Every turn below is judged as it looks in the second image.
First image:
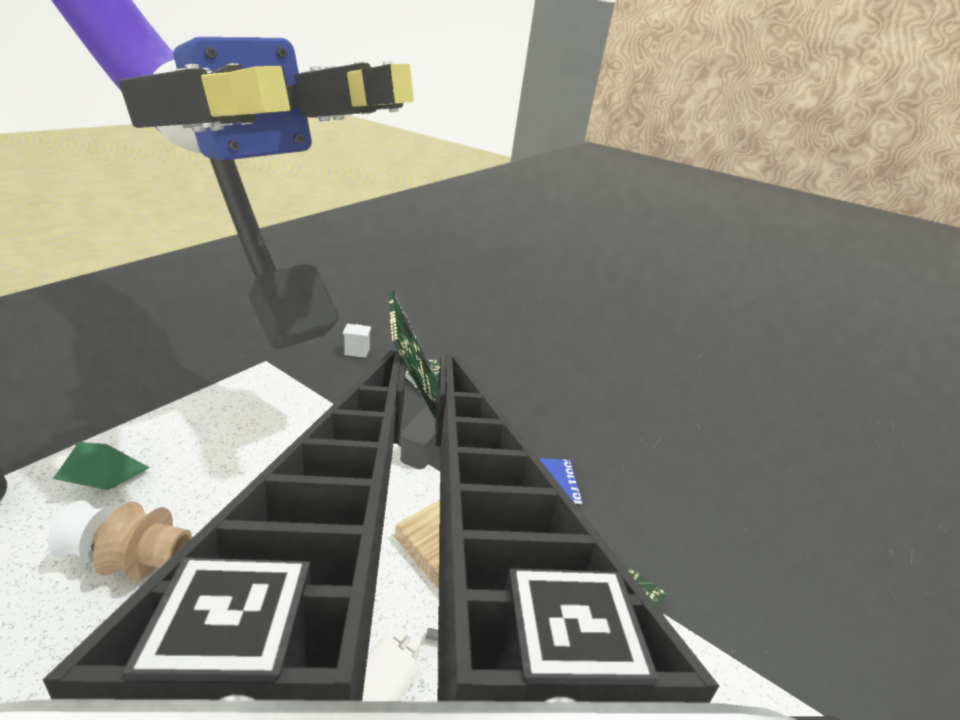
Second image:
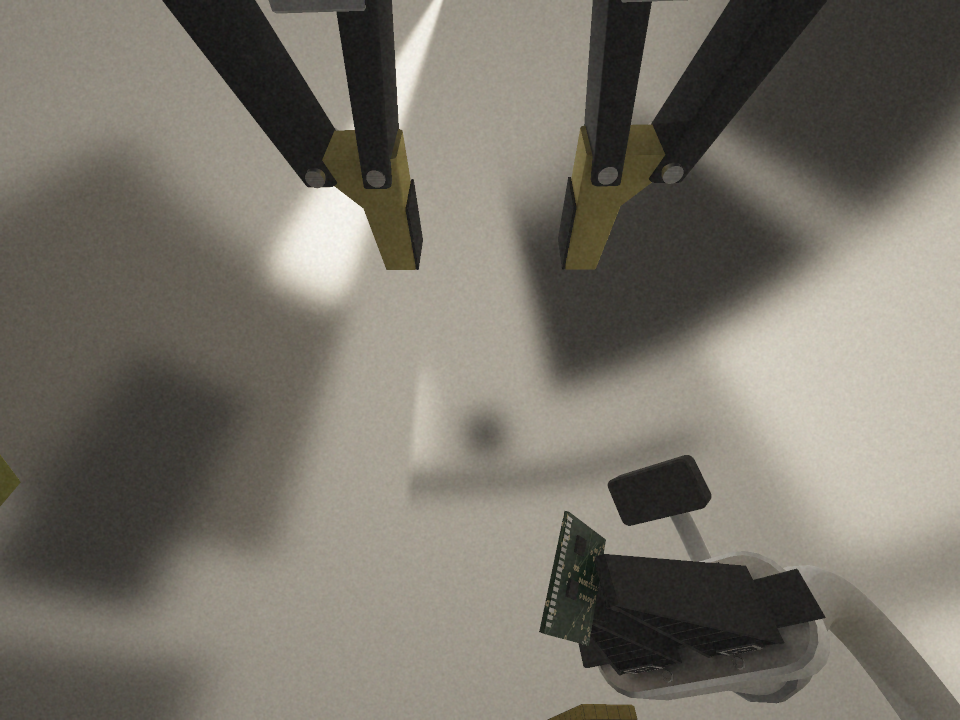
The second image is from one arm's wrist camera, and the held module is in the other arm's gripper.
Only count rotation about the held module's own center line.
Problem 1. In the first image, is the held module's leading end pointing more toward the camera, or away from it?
Away
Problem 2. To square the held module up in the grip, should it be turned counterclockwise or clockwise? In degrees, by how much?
28° counterclockwise
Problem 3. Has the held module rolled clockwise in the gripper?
Yes
